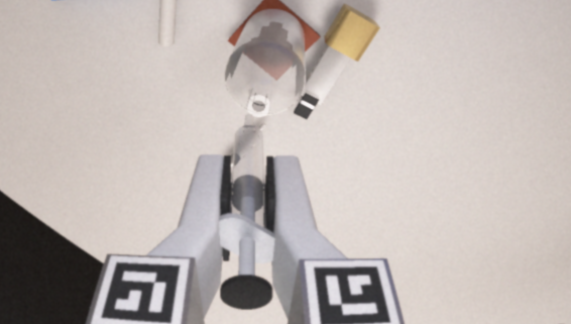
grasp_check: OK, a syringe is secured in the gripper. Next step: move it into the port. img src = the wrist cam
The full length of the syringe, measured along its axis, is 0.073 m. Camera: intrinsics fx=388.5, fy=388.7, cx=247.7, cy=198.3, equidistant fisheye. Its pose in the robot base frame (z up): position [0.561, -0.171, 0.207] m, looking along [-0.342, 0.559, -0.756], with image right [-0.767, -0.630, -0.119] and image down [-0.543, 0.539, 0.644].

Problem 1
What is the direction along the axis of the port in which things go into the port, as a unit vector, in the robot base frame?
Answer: [0.00, 0.00, -1.00]
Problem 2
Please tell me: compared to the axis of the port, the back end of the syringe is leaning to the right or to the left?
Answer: Right
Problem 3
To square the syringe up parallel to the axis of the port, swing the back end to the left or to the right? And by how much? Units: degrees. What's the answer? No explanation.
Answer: Left, 6°
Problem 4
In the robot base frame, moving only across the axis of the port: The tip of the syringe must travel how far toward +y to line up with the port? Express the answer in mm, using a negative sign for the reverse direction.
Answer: 7.9
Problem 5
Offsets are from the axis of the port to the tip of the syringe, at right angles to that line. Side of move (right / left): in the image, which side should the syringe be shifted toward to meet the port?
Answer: Right
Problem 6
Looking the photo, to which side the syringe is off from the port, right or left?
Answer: Left
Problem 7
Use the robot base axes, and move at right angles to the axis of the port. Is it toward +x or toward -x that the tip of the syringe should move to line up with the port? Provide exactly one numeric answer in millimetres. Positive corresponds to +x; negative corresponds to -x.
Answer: -7.1
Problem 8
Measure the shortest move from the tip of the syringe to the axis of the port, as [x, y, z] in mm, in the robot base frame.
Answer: [-7.1, 7.9, 0.0]
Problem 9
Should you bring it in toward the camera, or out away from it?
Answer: Out away from it
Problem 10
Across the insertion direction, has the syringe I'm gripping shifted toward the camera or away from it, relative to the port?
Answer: It has shifted toward the camera.
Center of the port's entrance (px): x=258, y=106
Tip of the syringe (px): x=249, y=117
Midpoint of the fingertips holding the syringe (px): x=248, y=187
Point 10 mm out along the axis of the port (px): x=256, y=117
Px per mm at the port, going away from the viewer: 2.1
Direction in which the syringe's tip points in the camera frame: [0.01, -0.67, 0.75]
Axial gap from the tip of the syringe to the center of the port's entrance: 29.8 mm
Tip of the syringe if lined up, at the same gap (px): x=250, y=143
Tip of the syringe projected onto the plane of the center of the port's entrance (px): x=257, y=83
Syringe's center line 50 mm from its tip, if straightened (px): x=225, y=214
